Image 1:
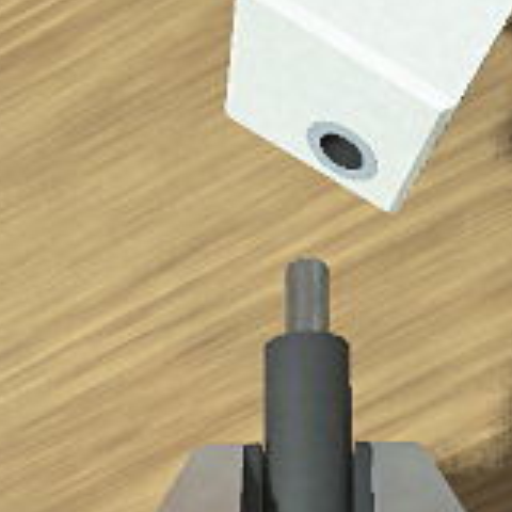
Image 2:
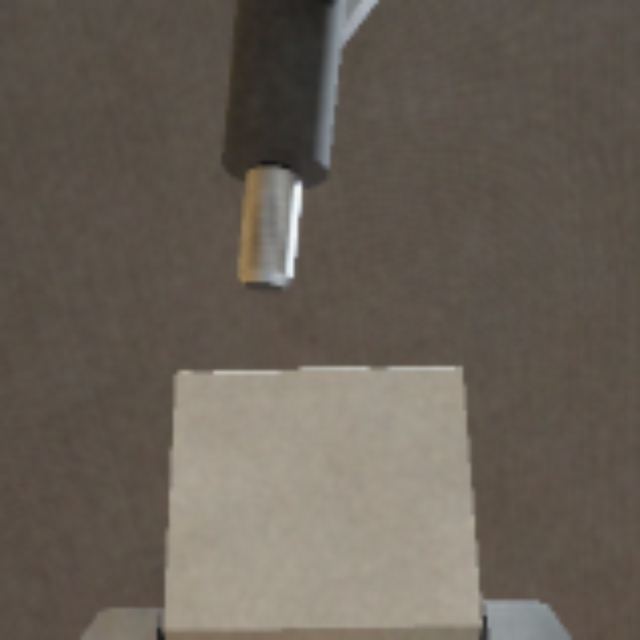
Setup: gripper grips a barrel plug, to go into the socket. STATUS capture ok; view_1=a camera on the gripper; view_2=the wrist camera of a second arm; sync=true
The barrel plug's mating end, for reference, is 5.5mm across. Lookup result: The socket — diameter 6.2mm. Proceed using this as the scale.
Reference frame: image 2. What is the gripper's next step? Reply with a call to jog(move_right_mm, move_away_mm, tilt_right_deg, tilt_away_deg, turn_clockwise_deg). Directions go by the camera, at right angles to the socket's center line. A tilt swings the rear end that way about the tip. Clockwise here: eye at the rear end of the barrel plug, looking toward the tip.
jog(0.6, 3.2, -5, 29, 0)

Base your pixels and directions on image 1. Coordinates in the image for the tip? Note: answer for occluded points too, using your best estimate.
(306, 264)

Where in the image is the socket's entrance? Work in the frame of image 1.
(341, 152)

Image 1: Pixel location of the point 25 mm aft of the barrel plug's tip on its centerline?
(307, 461)

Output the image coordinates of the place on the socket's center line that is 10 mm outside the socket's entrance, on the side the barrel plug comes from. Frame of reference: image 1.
(302, 218)

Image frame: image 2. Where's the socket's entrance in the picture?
(269, 430)

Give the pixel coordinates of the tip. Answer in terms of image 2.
(263, 286)

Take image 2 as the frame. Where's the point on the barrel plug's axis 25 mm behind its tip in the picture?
(289, 15)

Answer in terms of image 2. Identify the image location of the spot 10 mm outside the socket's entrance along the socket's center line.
(269, 347)

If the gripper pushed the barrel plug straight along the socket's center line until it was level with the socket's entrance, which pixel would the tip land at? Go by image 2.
(262, 408)

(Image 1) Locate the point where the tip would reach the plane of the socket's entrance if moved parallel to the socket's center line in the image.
(363, 167)

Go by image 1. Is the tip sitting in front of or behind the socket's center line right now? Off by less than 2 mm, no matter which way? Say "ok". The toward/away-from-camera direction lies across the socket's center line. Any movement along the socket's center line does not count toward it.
ok
